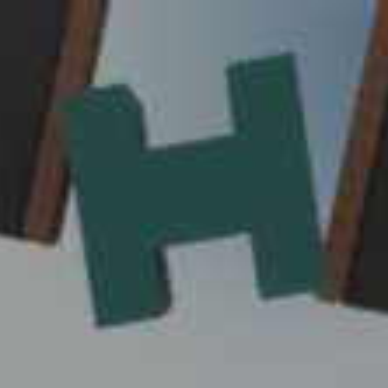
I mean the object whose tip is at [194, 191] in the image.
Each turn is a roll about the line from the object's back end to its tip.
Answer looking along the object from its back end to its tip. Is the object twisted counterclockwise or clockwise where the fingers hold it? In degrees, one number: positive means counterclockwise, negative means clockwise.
-21
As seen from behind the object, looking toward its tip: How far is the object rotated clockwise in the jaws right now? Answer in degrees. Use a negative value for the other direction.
+21
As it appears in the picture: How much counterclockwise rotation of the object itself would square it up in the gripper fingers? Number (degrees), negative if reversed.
-21
